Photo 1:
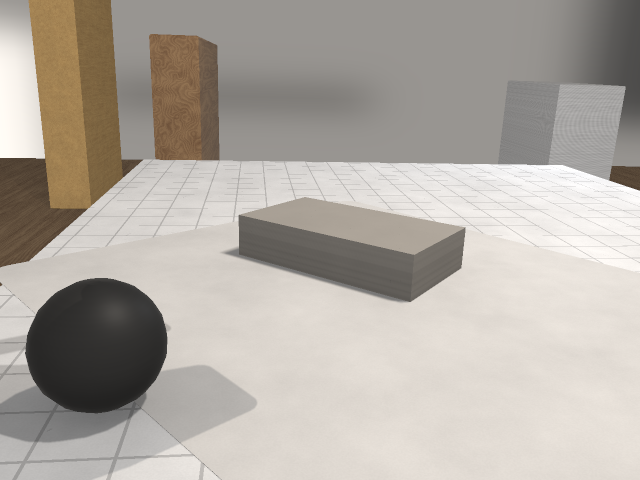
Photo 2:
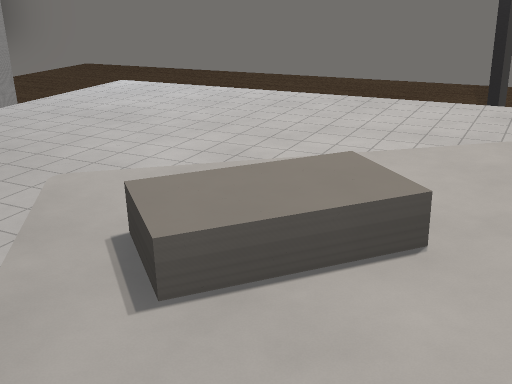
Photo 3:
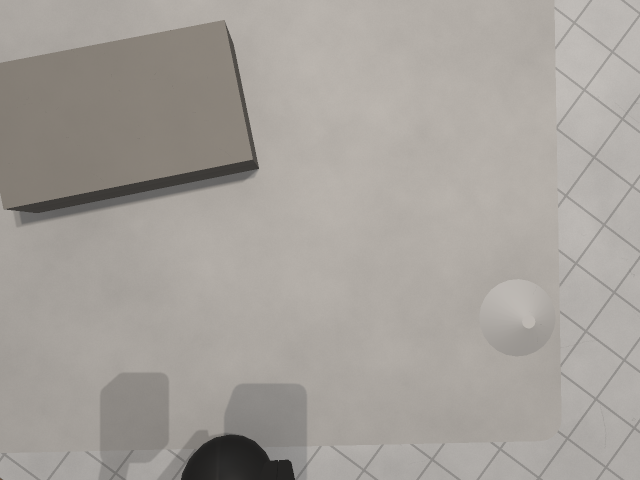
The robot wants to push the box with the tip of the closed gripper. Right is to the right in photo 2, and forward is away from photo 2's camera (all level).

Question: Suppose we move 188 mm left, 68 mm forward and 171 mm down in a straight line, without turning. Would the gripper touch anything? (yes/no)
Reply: yes
